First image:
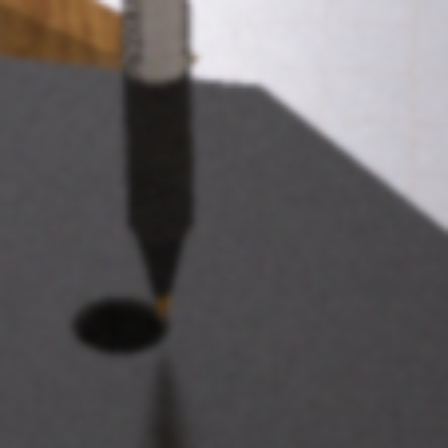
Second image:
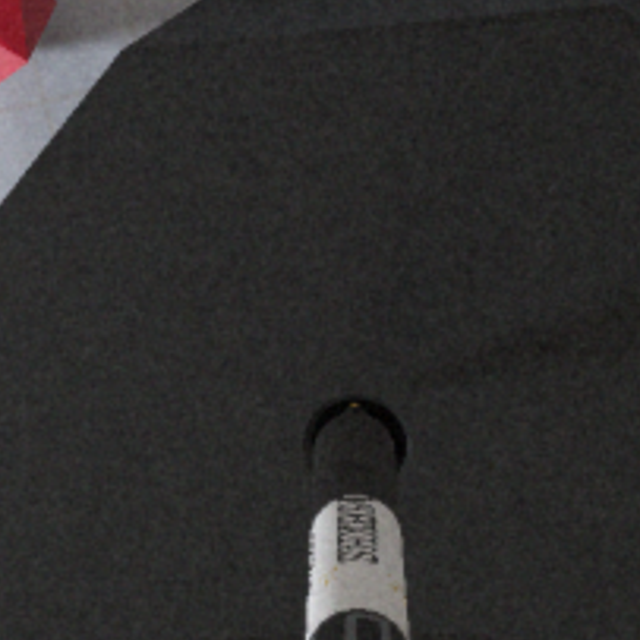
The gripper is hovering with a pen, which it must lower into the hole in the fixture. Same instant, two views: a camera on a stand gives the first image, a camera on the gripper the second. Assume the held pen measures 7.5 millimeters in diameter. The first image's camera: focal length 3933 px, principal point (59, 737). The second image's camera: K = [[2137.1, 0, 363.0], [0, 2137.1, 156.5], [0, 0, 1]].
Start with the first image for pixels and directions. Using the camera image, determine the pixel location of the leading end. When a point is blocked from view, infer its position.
(162, 315)
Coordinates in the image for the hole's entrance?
(120, 325)
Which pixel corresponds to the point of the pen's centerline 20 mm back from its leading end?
(159, 179)
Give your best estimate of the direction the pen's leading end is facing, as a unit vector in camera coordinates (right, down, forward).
[0.04, 0.67, 0.74]
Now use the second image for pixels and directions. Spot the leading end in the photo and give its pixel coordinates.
(353, 406)
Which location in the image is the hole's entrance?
(357, 447)
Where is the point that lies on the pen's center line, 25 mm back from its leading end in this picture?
(354, 491)
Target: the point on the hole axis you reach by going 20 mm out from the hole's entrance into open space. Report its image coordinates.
(335, 516)
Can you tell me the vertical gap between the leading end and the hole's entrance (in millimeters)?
2 mm
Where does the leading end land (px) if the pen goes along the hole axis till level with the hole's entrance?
(355, 400)
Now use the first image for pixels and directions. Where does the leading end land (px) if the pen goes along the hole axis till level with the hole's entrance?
(162, 332)
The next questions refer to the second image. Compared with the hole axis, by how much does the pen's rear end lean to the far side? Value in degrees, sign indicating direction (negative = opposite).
-2
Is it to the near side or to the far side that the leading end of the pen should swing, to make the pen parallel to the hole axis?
Near side
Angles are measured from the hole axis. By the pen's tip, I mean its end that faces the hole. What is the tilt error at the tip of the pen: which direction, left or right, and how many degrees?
Left, 6°
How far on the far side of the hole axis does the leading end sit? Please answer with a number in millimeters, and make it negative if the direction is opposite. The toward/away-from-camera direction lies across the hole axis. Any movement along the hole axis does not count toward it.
-5
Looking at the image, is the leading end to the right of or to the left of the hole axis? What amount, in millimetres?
Left, 2 mm
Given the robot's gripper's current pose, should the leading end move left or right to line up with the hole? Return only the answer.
Right
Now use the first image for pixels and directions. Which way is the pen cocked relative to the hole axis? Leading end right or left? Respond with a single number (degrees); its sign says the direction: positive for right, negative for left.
2
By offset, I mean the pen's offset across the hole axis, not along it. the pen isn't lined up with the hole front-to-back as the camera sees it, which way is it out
forward, toward the camera
